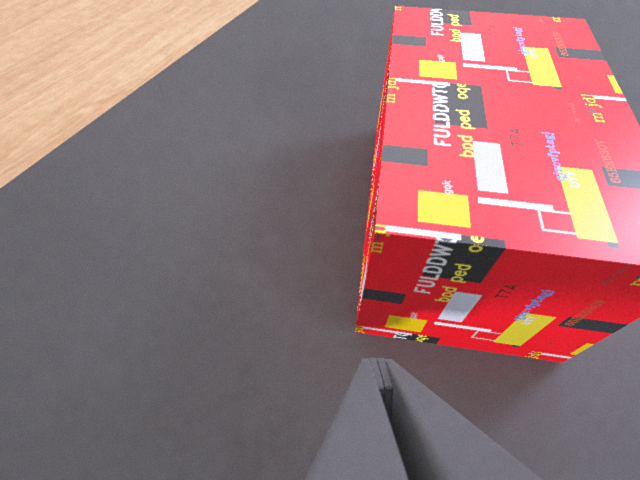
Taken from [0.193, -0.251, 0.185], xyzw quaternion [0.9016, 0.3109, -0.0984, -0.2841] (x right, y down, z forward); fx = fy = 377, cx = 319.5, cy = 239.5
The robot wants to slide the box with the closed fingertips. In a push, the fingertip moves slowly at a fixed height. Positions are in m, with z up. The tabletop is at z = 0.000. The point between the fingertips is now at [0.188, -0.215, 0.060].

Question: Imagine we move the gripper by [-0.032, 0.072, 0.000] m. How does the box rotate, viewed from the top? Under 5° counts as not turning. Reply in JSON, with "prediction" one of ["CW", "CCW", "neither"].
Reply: {"prediction": "CW"}
